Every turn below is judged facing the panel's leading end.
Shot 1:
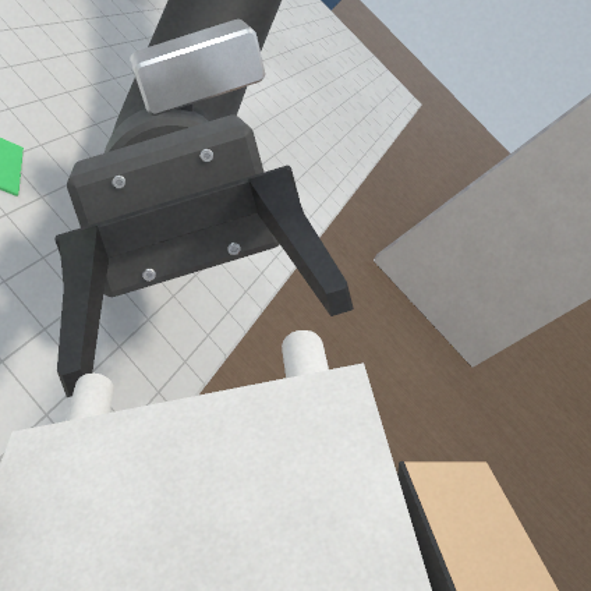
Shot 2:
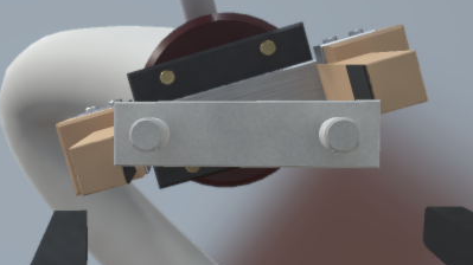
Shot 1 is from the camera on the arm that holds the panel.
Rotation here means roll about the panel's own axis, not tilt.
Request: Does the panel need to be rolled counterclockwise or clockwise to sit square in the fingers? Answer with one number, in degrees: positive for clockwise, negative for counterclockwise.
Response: -16

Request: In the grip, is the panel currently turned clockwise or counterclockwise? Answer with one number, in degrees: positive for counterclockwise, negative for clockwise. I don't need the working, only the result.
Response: -16

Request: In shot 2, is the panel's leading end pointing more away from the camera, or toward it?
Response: Toward

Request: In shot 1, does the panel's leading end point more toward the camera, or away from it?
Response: Away
